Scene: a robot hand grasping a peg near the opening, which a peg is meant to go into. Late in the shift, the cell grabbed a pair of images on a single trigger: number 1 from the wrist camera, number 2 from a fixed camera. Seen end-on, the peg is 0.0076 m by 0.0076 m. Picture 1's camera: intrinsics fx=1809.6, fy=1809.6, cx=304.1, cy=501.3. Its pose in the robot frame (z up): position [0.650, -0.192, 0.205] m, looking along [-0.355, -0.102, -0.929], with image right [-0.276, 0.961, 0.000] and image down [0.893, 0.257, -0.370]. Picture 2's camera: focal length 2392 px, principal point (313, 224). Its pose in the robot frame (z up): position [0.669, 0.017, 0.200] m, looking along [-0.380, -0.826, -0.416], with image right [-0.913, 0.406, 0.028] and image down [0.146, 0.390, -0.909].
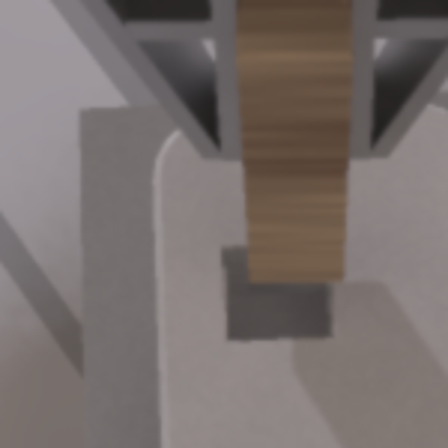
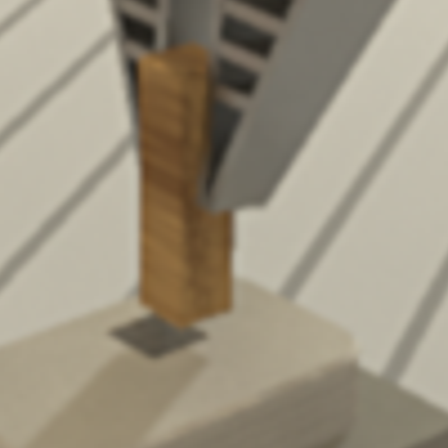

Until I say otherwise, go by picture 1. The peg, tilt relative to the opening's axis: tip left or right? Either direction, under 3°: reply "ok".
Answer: ok
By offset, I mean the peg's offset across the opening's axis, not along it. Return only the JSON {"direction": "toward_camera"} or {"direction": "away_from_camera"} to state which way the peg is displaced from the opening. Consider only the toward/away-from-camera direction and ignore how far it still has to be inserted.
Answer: {"direction": "away_from_camera"}
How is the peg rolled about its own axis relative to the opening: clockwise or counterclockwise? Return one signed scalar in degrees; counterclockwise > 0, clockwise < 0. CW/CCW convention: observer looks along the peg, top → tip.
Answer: -3
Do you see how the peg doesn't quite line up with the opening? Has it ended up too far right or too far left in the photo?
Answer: It's ended up too far right.
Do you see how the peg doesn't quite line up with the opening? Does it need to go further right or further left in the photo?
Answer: It needs to go further left.
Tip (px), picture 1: (296, 242)
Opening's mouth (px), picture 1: (277, 291)
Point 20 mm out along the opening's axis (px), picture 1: (274, 159)
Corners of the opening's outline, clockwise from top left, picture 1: (223, 248), (327, 242), (333, 335), (227, 341)
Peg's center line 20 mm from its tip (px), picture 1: (295, 102)
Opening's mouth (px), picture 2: (158, 334)
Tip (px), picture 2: (186, 309)
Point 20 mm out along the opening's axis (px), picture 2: (158, 175)
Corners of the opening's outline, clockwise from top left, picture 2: (105, 332), (162, 310), (211, 336), (153, 359)
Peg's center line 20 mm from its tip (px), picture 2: (187, 149)
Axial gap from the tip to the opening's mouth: 3.0 mm
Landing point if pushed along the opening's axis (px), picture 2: (186, 332)
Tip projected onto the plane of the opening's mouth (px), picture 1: (296, 260)
